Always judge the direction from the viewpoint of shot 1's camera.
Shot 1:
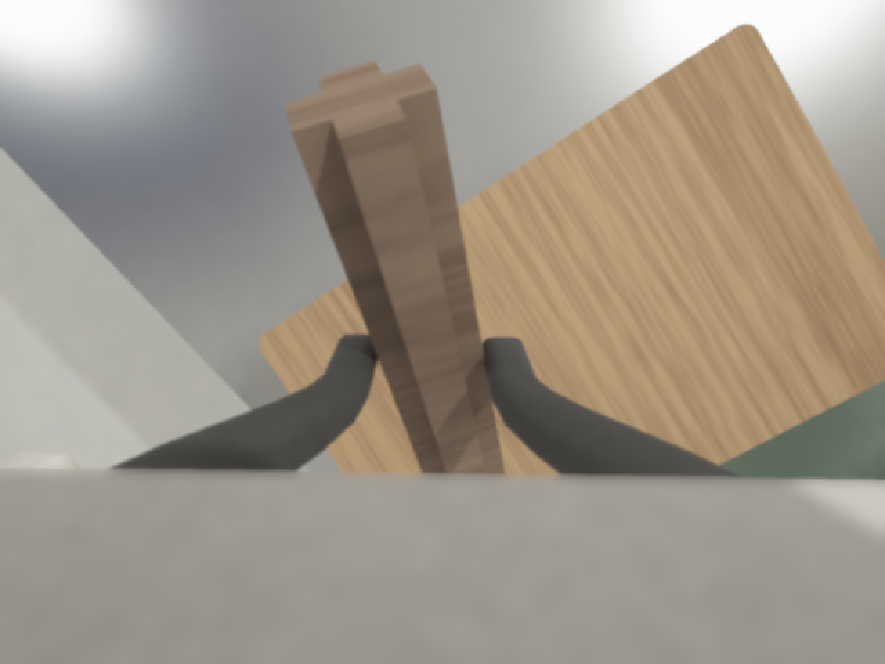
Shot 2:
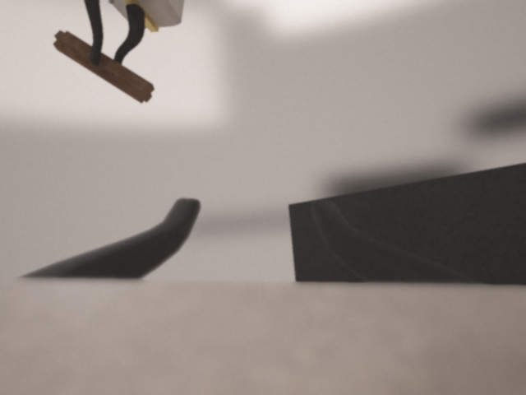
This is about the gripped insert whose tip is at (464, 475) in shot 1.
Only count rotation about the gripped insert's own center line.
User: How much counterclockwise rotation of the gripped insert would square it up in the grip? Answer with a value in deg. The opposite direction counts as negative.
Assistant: -16.3
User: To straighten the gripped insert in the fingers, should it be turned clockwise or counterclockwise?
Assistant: Clockwise
